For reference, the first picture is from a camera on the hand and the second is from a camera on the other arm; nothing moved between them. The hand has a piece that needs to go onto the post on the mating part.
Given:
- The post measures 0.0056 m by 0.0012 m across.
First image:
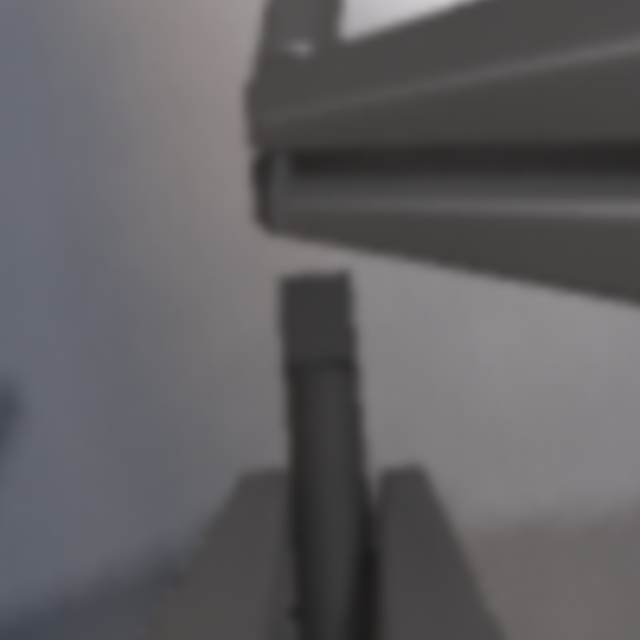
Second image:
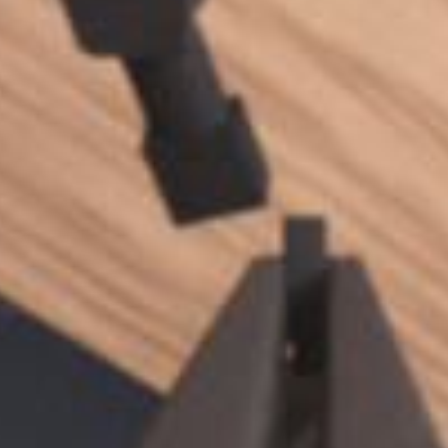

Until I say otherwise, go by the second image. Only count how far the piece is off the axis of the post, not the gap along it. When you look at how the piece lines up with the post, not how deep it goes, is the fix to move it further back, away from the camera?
Yes
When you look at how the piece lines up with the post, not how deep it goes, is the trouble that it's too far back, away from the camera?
No
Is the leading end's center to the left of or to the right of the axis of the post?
Left
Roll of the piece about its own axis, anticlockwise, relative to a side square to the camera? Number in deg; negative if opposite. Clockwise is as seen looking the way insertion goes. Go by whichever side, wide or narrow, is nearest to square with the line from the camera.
-18
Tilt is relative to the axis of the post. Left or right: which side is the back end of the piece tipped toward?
Left
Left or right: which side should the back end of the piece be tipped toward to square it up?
Right
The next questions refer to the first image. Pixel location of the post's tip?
(277, 210)
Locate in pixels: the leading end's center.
(318, 311)
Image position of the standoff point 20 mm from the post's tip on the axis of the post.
(262, 323)
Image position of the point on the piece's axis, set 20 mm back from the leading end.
(328, 472)
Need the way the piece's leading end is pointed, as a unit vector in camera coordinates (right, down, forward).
[-0.10, -0.78, 0.61]
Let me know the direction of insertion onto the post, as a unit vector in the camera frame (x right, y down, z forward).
[-0.01, -0.61, 0.79]
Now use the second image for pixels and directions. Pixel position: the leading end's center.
(223, 202)
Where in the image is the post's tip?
(303, 217)
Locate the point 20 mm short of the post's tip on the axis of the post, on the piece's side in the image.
(297, 65)
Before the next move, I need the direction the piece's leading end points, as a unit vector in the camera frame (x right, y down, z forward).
[0.27, 0.76, 0.59]
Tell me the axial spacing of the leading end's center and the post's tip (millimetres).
4.3 mm
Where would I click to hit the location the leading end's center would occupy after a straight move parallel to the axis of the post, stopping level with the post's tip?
(226, 233)
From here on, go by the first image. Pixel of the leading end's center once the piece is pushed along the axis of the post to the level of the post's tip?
(319, 287)
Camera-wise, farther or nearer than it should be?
Farther
